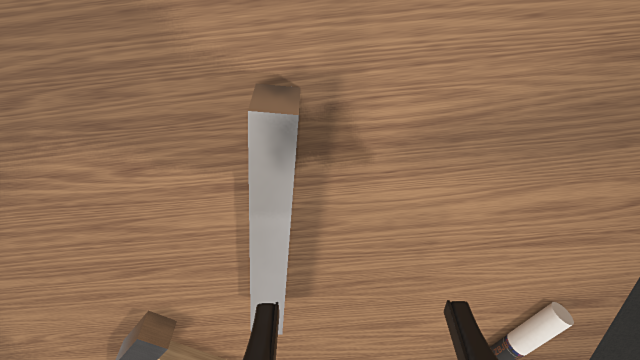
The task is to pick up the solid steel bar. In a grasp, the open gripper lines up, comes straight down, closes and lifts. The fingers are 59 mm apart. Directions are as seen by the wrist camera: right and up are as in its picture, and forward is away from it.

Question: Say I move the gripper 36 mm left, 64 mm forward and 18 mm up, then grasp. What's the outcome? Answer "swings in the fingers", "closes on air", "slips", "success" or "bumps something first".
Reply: success

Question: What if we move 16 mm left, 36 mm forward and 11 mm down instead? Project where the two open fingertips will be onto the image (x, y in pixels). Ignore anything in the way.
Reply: (251, 304) and (383, 303)

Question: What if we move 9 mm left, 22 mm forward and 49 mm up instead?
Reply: (262, 170) and (405, 169)

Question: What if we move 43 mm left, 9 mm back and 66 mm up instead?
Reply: (148, 116) and (325, 114)

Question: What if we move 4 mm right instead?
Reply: (290, 307) and (455, 305)
